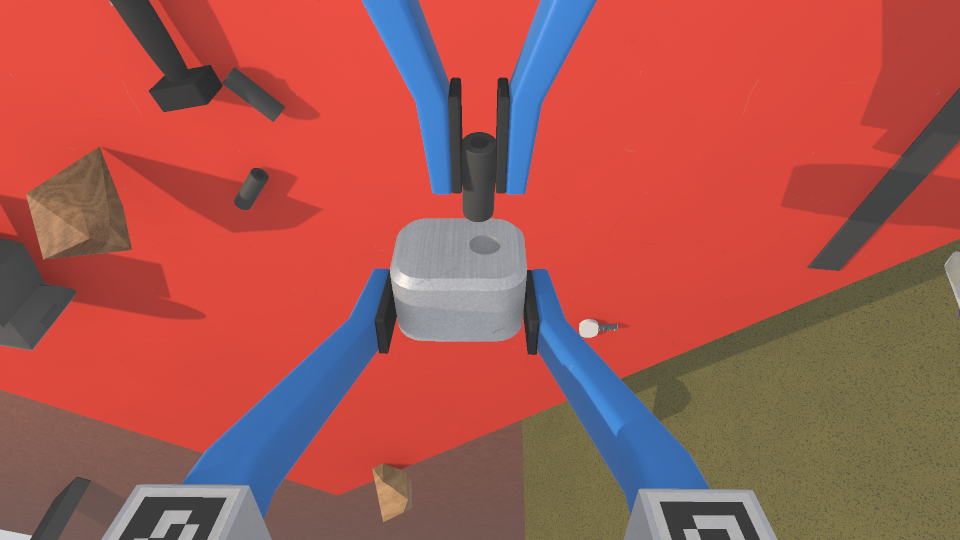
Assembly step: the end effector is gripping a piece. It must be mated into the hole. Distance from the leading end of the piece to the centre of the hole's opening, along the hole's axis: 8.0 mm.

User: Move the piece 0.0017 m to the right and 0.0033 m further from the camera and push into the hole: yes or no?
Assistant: No. That move goes the wrong way. Swing the piece's rear end 11 deg further from the camera, pivoting on its tip. Move the piece 0.0017 m to the right and 0.0033 m nearer to the camera. Then guide it straight in.
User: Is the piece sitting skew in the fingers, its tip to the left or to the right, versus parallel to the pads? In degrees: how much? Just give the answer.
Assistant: left, 1 deg
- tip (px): [478, 210]
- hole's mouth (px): [485, 244]
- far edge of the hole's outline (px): [485, 234]
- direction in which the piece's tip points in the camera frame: [-0.01, 0.60, 0.80]
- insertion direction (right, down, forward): [0.00, 0.75, 0.66]
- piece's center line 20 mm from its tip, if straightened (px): [478, 135]
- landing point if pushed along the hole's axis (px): [478, 236]
